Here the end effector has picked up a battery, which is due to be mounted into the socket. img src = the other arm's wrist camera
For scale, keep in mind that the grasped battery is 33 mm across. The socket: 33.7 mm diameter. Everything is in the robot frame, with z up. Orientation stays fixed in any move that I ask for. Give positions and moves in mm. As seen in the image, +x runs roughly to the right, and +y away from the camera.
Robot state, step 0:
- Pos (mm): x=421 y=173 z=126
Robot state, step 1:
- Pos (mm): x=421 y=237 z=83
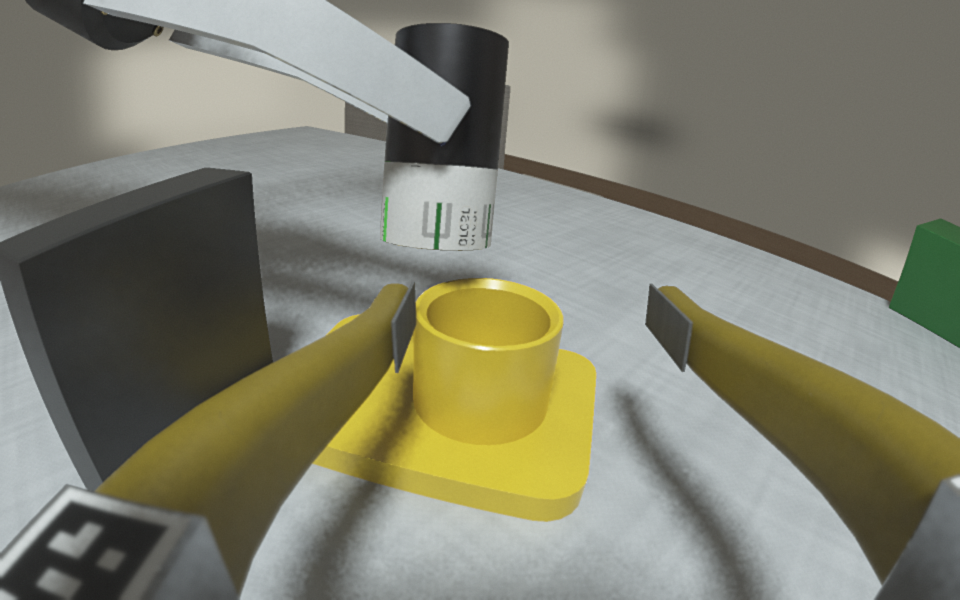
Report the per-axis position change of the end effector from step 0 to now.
x=0 y=64 z=-43
